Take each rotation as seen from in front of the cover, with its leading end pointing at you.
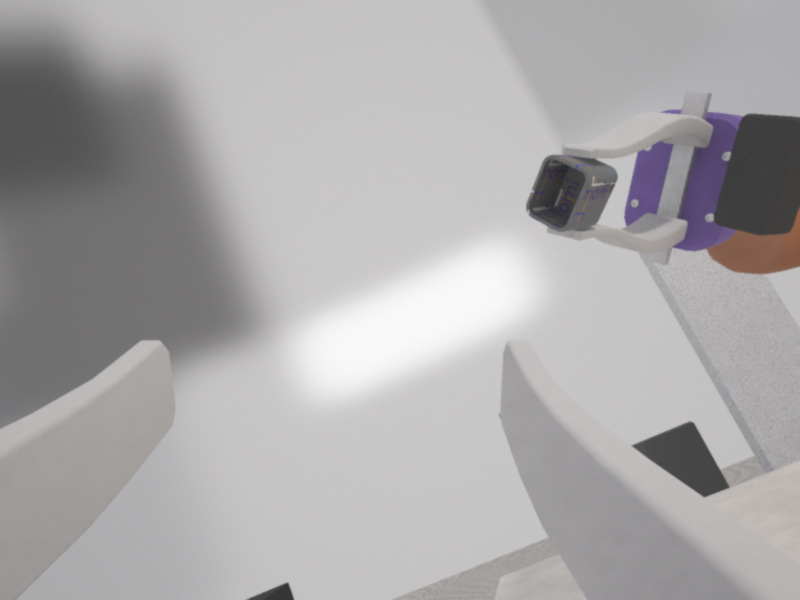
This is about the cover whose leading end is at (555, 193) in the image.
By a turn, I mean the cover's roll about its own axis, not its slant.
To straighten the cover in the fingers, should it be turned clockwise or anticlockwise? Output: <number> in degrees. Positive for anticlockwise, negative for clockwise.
14
